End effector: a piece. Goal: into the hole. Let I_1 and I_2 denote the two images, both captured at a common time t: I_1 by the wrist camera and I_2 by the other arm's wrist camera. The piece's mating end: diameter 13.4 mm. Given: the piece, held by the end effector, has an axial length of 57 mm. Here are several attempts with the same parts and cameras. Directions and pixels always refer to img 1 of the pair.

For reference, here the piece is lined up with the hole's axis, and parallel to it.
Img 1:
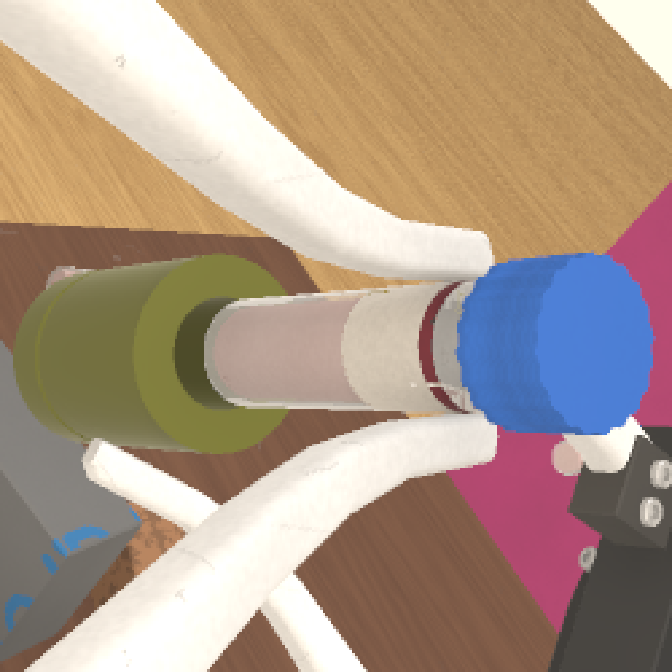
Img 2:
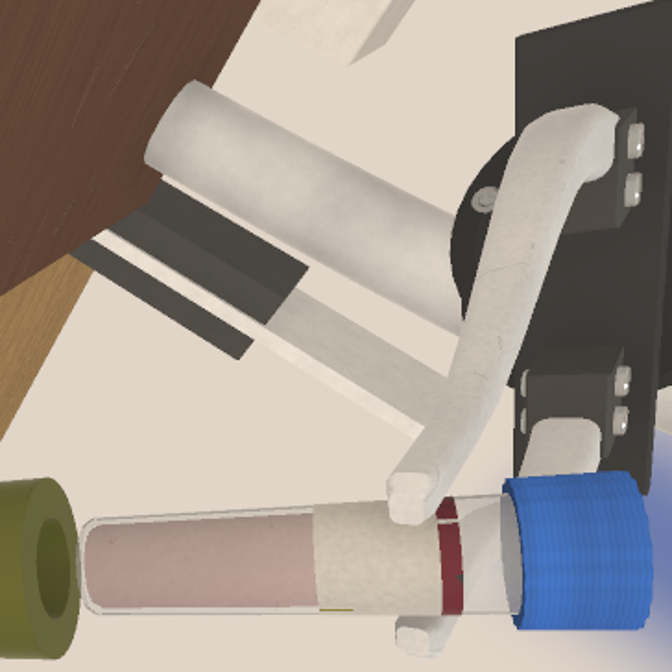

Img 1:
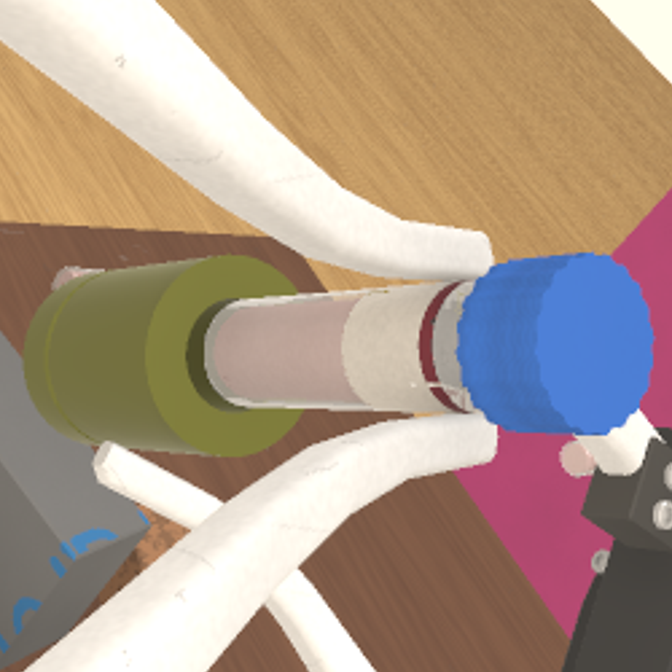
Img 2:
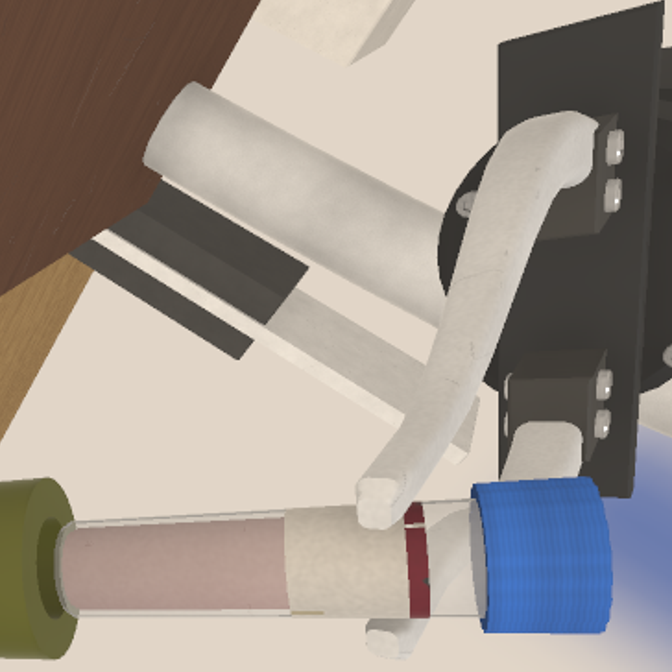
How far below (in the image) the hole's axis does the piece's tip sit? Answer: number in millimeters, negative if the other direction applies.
-0.3
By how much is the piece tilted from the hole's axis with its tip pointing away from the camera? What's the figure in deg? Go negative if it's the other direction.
-0.2
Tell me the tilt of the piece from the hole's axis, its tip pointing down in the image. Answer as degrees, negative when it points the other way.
0.0

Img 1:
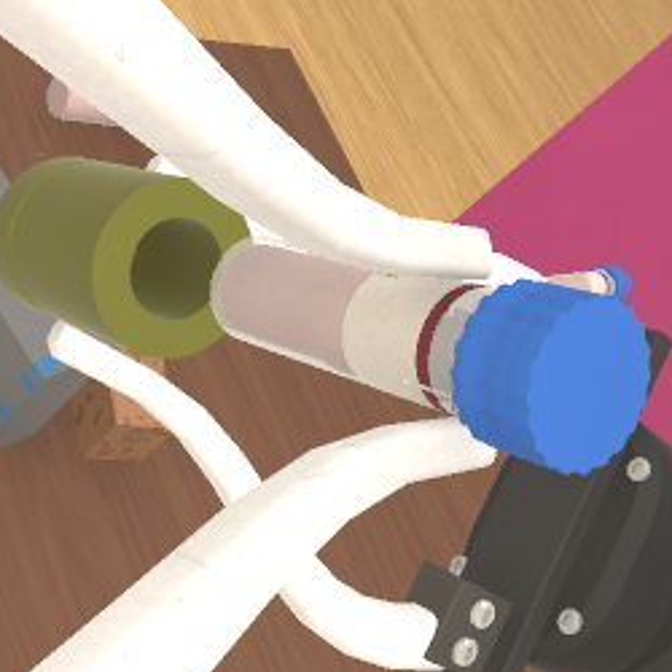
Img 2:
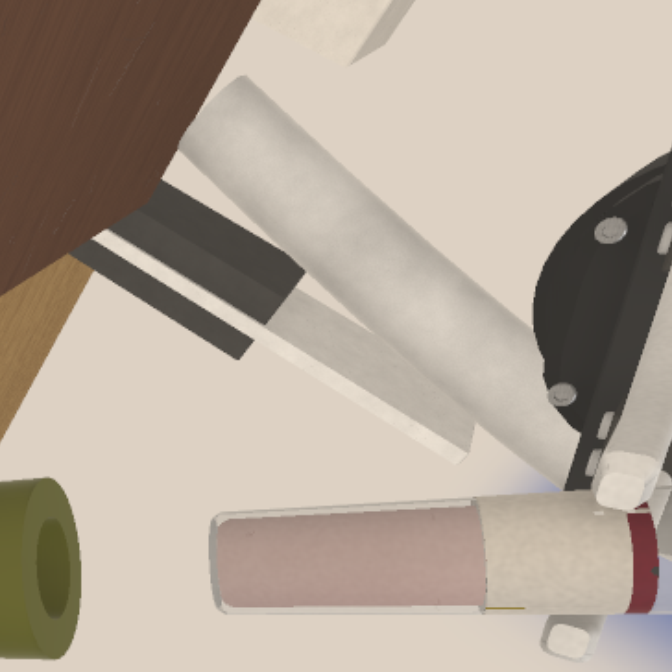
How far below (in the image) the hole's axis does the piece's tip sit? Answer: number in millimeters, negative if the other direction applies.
-0.5
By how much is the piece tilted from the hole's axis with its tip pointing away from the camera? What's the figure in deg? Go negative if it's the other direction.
+0.8
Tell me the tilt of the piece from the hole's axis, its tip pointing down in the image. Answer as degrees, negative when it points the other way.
+0.1

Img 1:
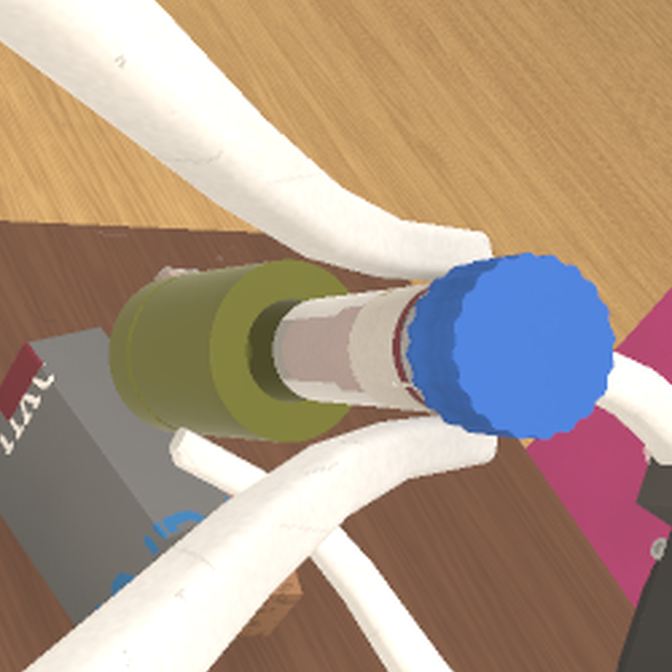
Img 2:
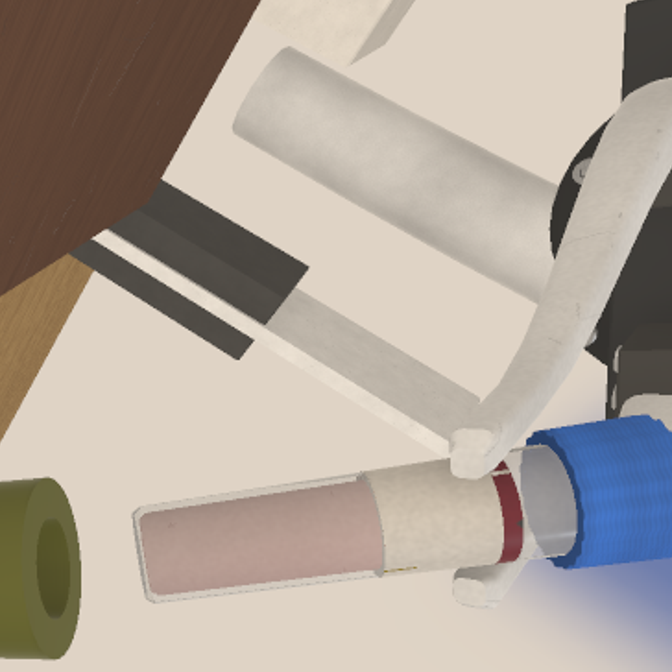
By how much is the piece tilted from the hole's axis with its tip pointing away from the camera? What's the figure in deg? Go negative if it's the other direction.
+11.9
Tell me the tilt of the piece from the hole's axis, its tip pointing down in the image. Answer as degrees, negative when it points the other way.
-0.2
